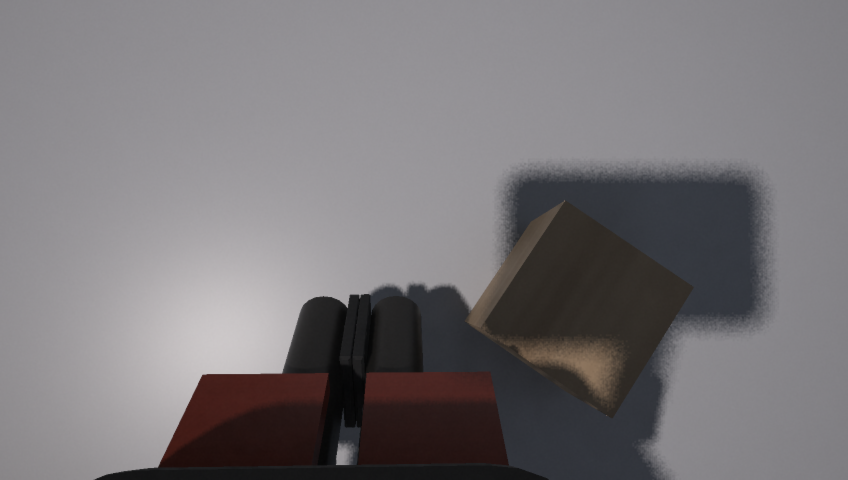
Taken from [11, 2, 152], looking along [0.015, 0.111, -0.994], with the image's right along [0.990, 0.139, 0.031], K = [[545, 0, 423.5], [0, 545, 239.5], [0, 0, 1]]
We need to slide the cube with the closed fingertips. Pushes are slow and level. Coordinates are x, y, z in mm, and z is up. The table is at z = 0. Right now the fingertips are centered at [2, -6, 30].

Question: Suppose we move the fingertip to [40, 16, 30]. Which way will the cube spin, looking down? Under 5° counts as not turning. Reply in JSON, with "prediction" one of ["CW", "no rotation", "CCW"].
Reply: {"prediction": "CW"}
